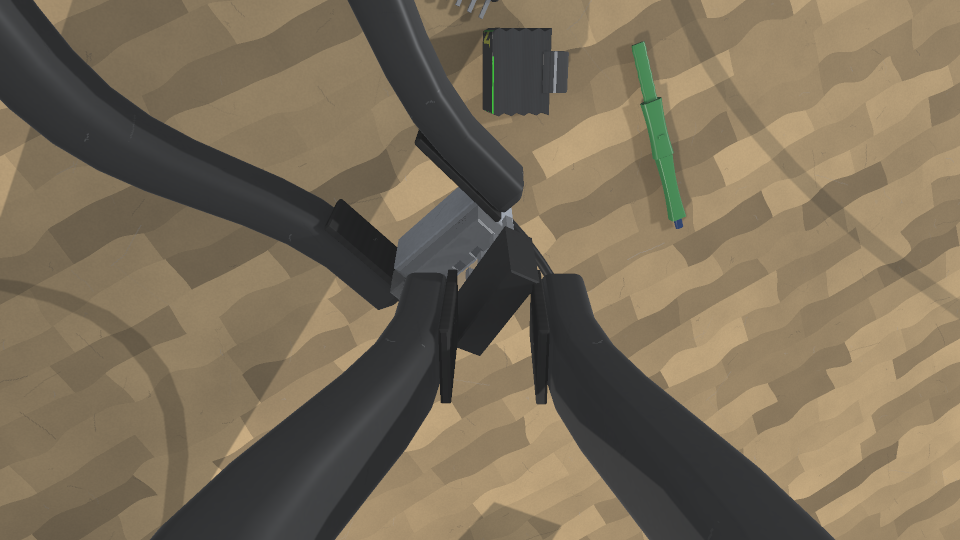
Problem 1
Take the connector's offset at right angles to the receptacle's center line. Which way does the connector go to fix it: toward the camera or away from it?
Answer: Away from the camera, 8 mm.

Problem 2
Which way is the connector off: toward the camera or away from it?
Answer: Toward the camera, 8 mm.

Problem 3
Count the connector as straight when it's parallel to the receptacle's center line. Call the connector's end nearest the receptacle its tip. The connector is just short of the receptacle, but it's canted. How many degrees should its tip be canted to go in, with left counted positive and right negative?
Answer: -2°

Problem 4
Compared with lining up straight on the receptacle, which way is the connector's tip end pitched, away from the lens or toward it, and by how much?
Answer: Toward the lens, 5°

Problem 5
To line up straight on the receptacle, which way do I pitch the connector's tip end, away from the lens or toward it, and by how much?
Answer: Away from the lens, 5°

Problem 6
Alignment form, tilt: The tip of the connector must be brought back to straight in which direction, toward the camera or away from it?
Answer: The tip must be brought back 5° away from the camera.

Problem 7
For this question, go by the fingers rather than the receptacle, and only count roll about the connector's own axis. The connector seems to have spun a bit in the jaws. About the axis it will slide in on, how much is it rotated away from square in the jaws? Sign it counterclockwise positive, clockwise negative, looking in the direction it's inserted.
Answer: -31°

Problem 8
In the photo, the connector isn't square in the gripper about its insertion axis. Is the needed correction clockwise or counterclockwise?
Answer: Counterclockwise

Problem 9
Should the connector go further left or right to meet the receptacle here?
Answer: left

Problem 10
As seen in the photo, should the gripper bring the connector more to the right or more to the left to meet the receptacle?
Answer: It should bring it more to the left.

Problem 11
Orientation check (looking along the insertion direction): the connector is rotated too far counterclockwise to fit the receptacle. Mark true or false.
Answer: True

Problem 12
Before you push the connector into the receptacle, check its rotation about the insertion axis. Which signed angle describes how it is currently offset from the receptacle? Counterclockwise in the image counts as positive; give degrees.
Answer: +16°
